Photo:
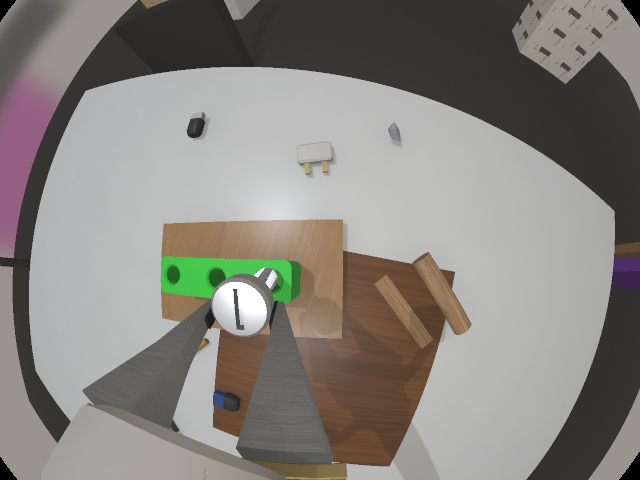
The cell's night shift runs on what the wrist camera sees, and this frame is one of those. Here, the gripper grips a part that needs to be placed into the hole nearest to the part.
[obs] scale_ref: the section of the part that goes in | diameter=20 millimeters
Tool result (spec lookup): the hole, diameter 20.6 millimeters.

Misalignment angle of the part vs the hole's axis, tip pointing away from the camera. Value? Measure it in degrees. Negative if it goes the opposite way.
3.9
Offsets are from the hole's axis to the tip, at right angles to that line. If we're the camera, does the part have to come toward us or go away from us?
toward us
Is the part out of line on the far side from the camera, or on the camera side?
On the far side from the camera, 1.7 mm.
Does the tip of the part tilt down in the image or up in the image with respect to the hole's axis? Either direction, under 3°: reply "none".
Up
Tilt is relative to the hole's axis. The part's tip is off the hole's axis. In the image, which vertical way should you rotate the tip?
Down
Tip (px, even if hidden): (267, 277)
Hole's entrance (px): (271, 281)
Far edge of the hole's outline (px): (261, 283)
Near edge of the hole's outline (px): (281, 279)
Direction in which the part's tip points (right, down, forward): [-0.01, -0.06, 1.00]
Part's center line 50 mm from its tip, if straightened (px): (247, 280)
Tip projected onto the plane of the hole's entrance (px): (268, 277)
